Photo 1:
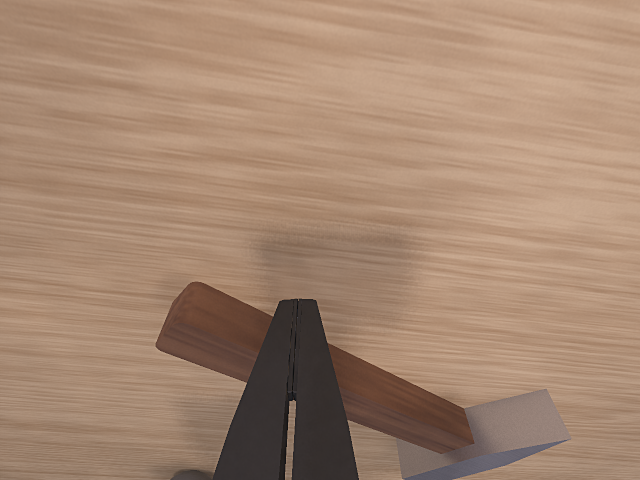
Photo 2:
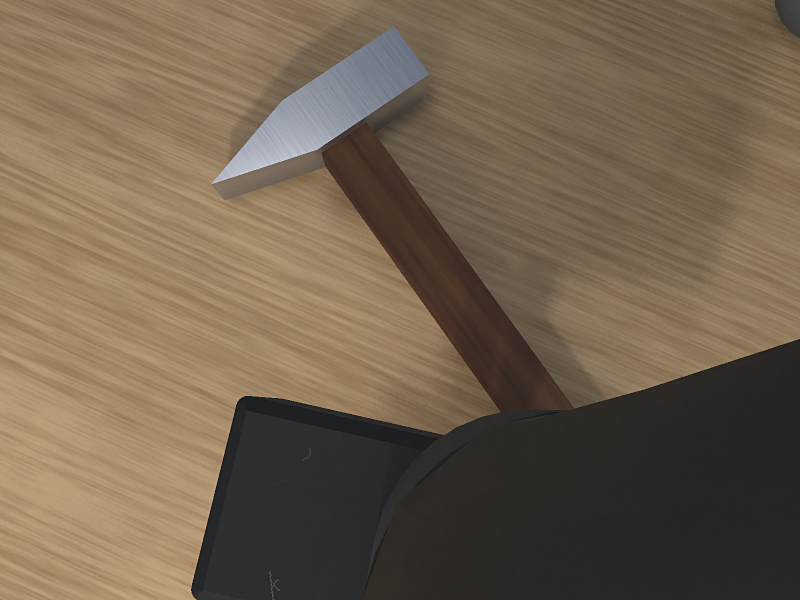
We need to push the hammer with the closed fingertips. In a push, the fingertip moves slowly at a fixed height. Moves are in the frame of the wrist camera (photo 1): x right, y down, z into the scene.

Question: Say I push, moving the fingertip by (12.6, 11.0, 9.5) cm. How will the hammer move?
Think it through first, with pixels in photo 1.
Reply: The push goes from (298, 303) to (511, 453).
In photo 1, it goes mostly right.
The center of mass is at (451, 438). Projected to the push's height, it's at (453, 445).
The push's line passes above the center of mass.
Pushing right, above the center of mass, turns it clockwise.
Answer: It slides, and turns clockwise by about 45° (seen from above).
